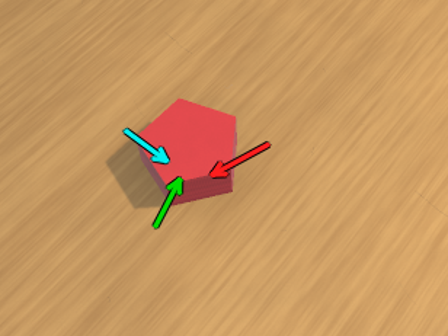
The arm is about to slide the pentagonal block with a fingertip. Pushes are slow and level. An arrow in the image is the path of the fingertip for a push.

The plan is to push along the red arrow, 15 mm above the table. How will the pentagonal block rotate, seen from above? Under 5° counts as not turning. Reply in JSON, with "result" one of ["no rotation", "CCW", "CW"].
{"result": "CW"}
